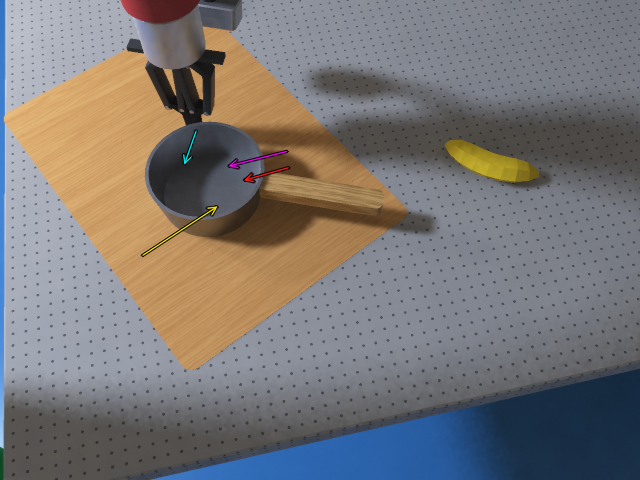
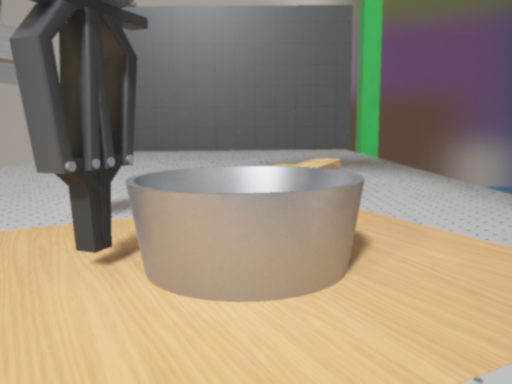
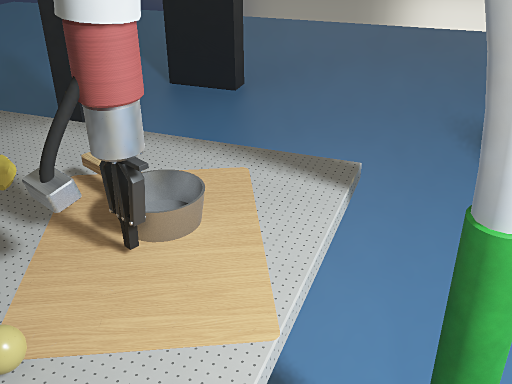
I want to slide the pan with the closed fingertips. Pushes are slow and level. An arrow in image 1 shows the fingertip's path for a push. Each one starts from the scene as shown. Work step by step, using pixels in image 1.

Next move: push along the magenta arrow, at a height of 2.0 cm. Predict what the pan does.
Center of mass: [218, 186]
Path: [286, 151] to [229, 165]
Looking along the push, its line passes 1.9 cm right of the center of mass.
Pushing on the right turns it counterclockwise.
Answer: It slides, and turns counterclockwise by about 20° (seen from above).

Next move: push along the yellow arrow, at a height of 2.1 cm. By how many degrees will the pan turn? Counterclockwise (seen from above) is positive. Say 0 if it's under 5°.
Center of mass: [218, 186]
Path: [142, 255] to [216, 207]
Looking along the push, its line passes 2.1 cm right of the center of mass.
Pushing on the right turns it counterclockwise.
Answer: 19
